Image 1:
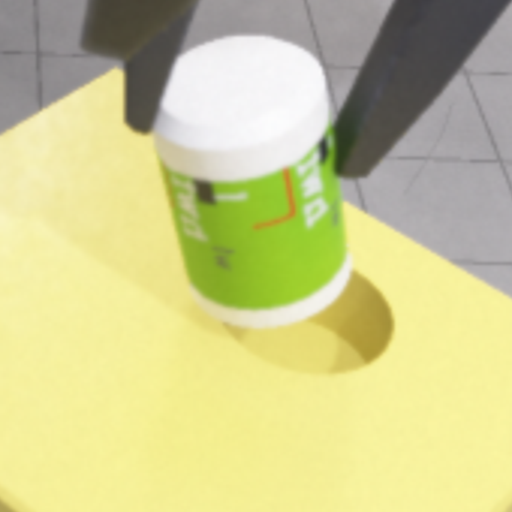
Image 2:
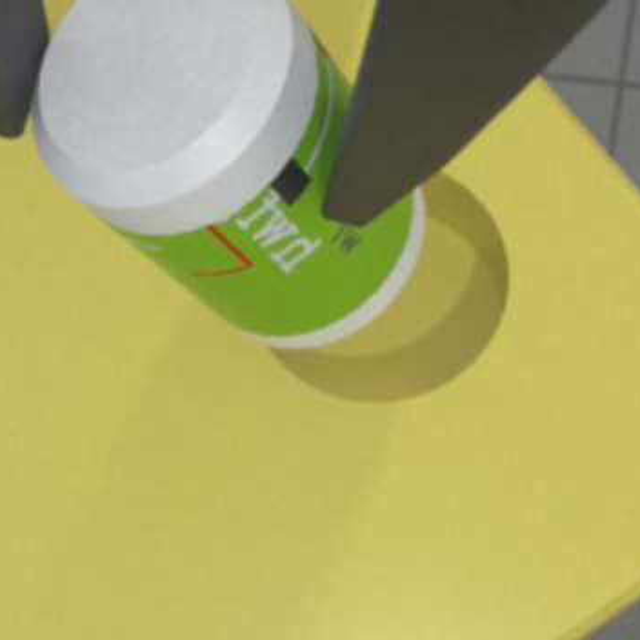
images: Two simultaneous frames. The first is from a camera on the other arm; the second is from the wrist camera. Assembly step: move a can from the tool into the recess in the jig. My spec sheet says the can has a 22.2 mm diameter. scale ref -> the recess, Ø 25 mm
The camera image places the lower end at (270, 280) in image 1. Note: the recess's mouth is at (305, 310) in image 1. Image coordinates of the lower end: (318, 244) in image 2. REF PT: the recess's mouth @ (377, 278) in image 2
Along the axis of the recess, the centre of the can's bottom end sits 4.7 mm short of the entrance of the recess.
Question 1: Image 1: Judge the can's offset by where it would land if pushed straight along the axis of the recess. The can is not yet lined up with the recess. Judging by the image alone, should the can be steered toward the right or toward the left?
Toward the right
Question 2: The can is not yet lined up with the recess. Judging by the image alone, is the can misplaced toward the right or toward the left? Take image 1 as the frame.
Toward the left
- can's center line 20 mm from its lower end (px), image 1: (249, 170)
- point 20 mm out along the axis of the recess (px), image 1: (335, 201)
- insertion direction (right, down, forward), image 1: [-0.05, 0.73, 0.69]
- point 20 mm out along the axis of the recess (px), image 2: (370, 197)
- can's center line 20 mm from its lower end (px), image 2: (228, 149)
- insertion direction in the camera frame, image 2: [0.15, 0.23, 0.96]
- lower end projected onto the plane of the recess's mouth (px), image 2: (321, 262)
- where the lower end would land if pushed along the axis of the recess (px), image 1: (264, 304)
